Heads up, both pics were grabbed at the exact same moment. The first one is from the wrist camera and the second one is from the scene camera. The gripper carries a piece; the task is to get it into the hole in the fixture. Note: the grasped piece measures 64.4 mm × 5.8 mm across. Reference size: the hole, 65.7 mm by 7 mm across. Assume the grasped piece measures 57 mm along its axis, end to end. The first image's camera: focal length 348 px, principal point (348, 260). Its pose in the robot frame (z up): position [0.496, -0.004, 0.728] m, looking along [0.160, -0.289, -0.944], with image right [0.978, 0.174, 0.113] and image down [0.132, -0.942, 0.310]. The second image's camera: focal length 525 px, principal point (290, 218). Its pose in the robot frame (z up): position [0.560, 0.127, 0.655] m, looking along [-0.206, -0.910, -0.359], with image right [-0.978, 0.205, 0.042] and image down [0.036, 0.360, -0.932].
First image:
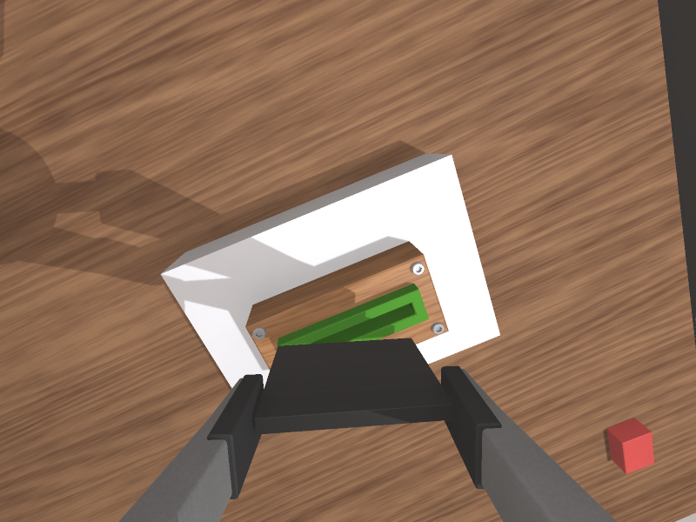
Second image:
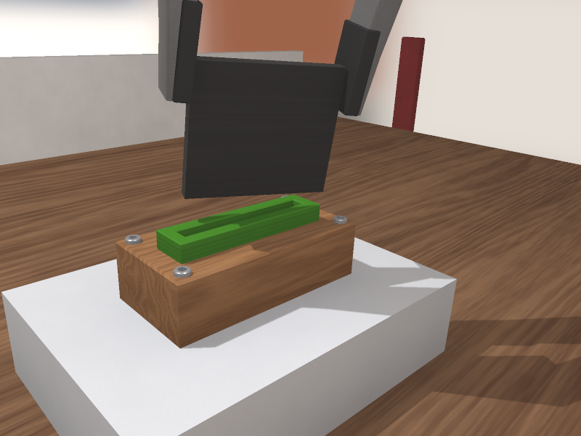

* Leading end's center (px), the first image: (345, 347)
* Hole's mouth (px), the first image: (354, 333)
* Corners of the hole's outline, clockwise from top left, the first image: (292, 351), (411, 303), (415, 314), (297, 362)
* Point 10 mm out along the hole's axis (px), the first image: (356, 343)
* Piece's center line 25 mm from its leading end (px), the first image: (349, 372)
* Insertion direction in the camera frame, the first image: [-0.11, -0.31, 0.94]
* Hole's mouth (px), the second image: (244, 215)
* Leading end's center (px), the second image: (255, 192)
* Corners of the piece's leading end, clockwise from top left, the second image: (181, 193), (317, 186), (323, 192), (184, 199)
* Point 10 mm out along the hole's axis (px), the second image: (244, 194)
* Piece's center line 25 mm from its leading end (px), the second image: (262, 139)
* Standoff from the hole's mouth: 9.7 mm
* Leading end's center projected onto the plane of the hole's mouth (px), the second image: (255, 213)
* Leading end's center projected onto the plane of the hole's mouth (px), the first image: (343, 337)
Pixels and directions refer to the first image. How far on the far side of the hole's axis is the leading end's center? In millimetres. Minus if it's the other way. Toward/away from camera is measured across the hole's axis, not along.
0.8
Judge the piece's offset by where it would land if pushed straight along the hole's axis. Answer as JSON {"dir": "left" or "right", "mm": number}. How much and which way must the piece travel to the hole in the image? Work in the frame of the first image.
{"dir": "right", "mm": 5.7}
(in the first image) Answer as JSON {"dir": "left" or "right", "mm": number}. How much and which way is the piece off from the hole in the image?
{"dir": "left", "mm": 5.7}
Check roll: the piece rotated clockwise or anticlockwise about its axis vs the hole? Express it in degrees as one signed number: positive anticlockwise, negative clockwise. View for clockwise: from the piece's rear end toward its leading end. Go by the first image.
-20
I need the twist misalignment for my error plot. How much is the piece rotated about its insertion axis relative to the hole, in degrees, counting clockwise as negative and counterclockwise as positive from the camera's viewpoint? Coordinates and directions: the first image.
-20°
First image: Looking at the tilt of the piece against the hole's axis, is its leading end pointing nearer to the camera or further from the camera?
Further
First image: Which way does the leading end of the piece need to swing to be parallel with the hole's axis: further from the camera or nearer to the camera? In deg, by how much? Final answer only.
9° nearer
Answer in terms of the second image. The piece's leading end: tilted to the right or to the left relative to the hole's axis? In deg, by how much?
5° left
